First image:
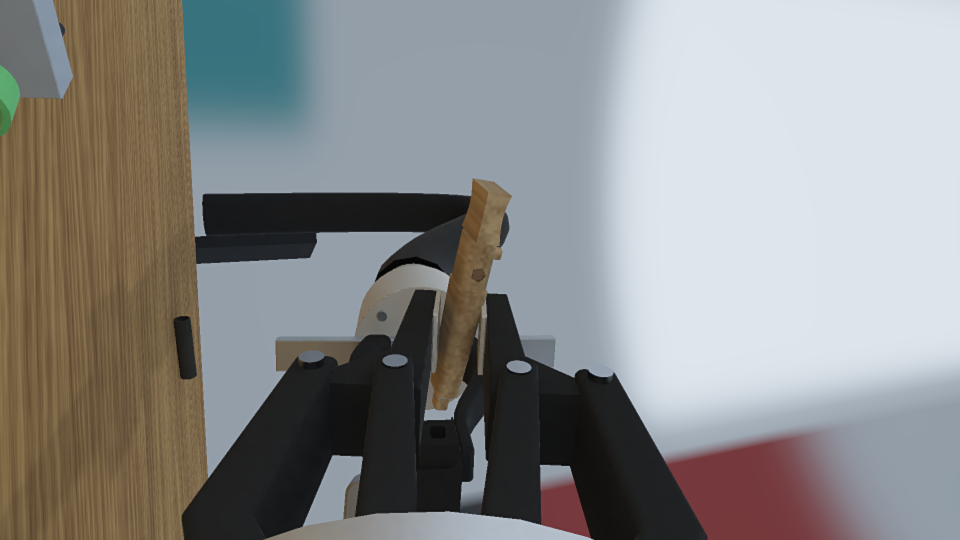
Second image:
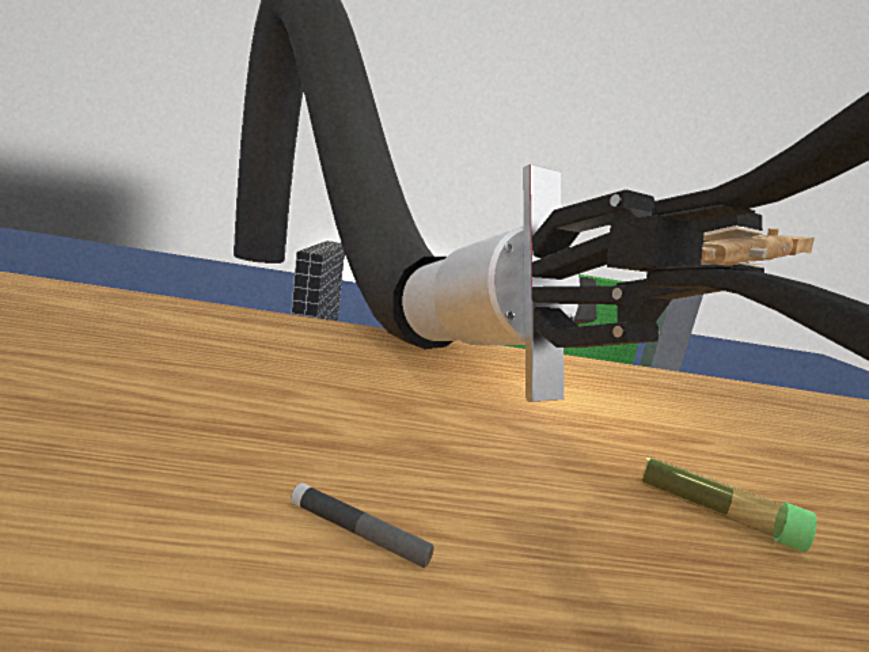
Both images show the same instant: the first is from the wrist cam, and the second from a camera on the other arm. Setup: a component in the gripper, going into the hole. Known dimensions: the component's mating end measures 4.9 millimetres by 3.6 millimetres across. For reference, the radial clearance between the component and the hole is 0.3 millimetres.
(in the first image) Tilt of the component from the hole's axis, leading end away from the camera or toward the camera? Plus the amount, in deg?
0.8 deg toward
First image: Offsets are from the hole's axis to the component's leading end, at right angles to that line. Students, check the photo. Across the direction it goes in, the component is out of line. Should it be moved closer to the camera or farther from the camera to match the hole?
Farther
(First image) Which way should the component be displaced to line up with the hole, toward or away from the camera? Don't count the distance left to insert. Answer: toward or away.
away
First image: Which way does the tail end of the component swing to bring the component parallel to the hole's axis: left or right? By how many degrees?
9.3 deg left
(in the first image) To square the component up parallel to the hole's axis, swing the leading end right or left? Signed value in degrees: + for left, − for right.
-9.3
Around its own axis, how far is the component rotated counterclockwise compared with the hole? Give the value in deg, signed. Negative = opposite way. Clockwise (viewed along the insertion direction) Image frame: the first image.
9.1
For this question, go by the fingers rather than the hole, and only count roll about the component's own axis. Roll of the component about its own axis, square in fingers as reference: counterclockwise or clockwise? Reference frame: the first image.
Counterclockwise
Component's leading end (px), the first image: (439, 405)
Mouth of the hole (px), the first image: (437, 432)
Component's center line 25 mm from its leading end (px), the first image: (459, 321)
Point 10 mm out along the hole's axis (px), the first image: (439, 400)
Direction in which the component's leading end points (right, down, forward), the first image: [-0.22, 0.92, 0.32]
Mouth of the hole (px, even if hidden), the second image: (683, 251)
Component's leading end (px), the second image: (697, 254)
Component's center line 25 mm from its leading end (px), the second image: (741, 249)
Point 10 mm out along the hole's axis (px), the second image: (702, 254)
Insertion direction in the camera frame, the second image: [-0.87, -0.02, -0.50]
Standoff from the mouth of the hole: 9.4 mm
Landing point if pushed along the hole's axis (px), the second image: (679, 251)
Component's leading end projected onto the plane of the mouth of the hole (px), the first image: (438, 434)
